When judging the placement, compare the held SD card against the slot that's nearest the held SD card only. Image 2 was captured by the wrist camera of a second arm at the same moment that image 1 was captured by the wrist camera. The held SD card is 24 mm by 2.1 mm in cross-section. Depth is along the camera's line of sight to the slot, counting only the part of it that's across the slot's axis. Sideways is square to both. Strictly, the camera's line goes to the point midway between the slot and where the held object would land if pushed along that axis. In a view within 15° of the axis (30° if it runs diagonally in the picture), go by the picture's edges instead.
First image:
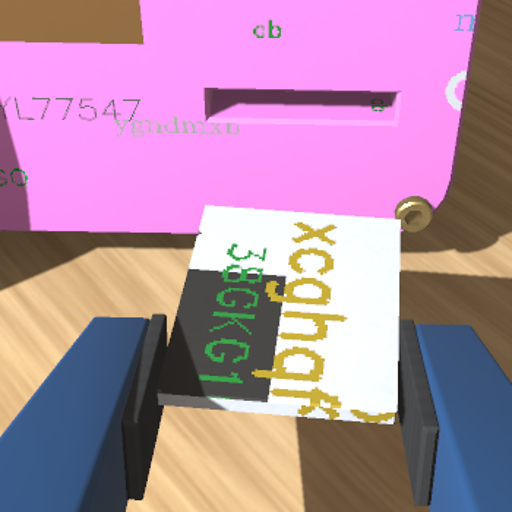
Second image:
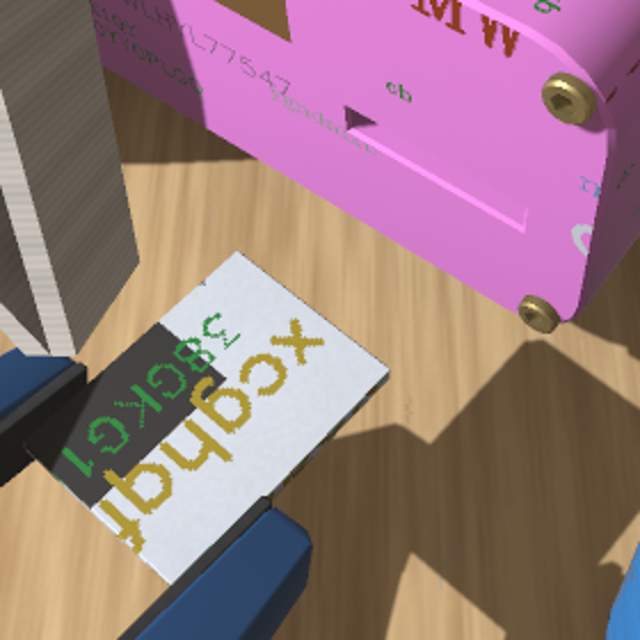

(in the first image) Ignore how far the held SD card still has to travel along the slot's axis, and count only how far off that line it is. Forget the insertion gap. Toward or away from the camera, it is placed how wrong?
Too far away from the camera

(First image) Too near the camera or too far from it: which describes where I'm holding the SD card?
Too far from it.

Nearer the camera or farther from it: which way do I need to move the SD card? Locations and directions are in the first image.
Nearer the camera.

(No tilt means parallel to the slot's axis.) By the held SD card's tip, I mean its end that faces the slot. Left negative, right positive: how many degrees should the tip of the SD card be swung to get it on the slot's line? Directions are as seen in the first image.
-4.8°
